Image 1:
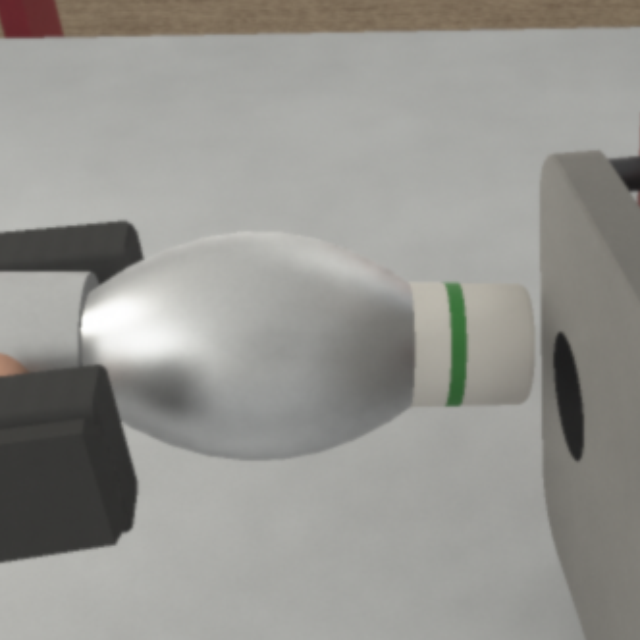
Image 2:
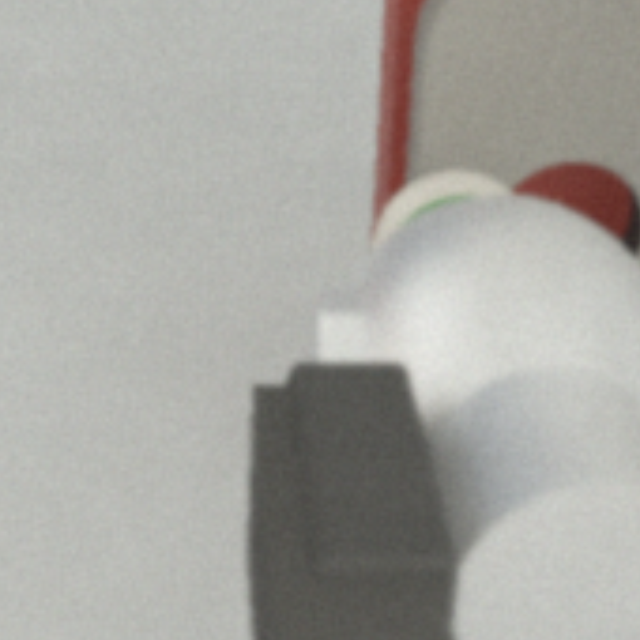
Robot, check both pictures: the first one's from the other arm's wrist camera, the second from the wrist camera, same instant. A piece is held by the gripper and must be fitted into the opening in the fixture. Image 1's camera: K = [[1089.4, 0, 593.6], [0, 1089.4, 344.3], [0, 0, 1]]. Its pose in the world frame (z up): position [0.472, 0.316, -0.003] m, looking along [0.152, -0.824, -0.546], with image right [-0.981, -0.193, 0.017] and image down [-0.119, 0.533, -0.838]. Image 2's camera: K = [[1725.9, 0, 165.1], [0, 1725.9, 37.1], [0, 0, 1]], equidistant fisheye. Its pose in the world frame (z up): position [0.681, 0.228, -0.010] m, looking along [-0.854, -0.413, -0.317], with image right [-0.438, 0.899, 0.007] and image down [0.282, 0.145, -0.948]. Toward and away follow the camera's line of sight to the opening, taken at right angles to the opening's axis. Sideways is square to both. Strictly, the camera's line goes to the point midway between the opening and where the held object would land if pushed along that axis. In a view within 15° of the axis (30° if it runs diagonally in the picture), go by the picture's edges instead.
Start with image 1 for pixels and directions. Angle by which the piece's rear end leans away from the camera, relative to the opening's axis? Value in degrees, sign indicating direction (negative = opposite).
-2

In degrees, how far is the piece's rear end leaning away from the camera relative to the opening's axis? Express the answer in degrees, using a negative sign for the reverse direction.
-2

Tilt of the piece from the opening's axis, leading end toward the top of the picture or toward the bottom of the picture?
Down

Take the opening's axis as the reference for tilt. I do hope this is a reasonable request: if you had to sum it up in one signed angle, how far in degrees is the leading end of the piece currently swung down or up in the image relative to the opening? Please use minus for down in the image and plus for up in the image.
-7°

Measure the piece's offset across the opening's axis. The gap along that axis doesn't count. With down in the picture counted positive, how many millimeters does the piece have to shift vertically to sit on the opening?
9 mm

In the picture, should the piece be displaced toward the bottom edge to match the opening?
Yes

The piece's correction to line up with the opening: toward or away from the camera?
Toward

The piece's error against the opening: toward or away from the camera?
Away

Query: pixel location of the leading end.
(523, 344)

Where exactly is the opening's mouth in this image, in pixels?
(568, 396)

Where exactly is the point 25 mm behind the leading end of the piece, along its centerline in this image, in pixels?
(355, 345)

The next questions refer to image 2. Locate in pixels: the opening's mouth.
(568, 235)

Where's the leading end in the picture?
(452, 246)

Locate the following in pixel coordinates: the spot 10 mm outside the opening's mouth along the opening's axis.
(587, 272)

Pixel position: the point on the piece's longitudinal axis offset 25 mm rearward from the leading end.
(483, 326)

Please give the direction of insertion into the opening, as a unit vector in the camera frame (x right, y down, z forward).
[0.00, -0.32, 0.95]

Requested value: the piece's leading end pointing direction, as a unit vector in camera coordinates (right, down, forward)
[0.03, -0.20, 0.98]

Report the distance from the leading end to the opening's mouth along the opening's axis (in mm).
4

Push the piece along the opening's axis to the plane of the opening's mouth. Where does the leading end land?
(447, 233)

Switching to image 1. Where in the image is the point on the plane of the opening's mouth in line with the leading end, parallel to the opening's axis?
(546, 341)
